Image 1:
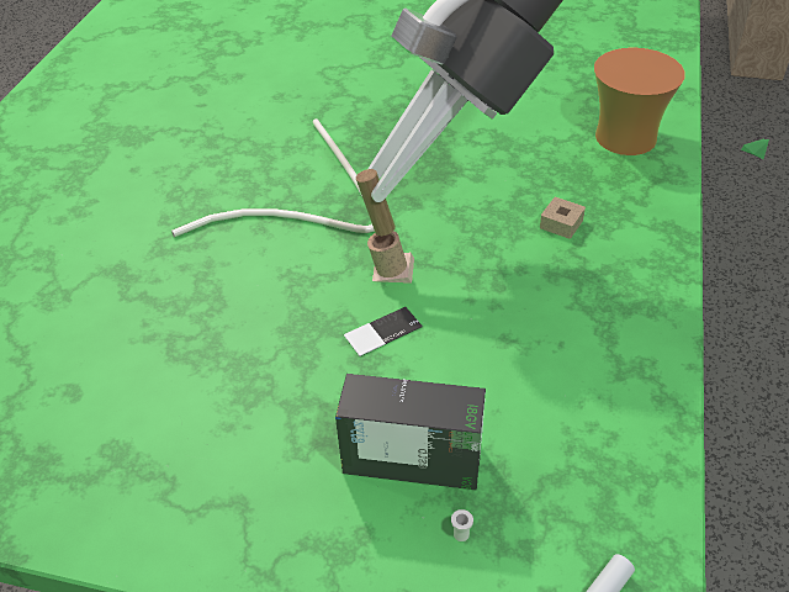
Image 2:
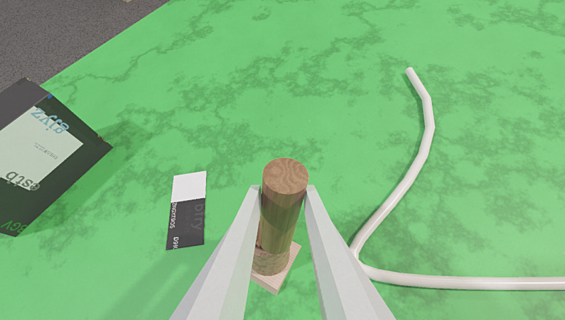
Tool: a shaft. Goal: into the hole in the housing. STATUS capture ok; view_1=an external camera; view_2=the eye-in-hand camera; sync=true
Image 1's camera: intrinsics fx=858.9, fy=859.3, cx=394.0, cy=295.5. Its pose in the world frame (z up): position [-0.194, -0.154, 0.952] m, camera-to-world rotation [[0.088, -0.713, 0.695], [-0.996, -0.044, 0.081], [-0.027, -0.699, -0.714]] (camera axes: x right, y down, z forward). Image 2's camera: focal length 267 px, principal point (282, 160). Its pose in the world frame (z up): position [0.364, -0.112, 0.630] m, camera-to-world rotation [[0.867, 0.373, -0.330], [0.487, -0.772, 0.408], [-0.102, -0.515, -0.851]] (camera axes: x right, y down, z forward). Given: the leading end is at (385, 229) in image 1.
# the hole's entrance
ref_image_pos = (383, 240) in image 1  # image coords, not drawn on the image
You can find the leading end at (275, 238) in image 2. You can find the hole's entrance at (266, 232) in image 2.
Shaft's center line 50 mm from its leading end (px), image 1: (367, 178)
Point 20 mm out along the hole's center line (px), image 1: (377, 221)
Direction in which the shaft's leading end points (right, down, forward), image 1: [0.27, 0.74, 0.61]
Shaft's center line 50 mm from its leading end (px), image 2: (285, 179)
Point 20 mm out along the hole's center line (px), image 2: (265, 214)
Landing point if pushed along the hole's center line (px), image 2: (275, 242)
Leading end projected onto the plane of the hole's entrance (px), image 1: (386, 234)
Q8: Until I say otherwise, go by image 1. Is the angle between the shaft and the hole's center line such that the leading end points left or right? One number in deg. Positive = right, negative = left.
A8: 1.4
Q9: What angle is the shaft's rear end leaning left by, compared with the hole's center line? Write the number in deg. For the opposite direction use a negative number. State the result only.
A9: 1.4
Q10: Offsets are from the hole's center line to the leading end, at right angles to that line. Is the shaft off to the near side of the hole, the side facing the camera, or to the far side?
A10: far
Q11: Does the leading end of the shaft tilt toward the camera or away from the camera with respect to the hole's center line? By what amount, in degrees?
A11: Toward, 5.2 degrees
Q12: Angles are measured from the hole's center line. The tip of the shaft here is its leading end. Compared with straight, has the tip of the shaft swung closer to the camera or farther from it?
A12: closer
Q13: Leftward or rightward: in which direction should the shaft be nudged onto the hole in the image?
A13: Leftward
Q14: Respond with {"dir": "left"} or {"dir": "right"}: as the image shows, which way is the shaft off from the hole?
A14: {"dir": "right"}
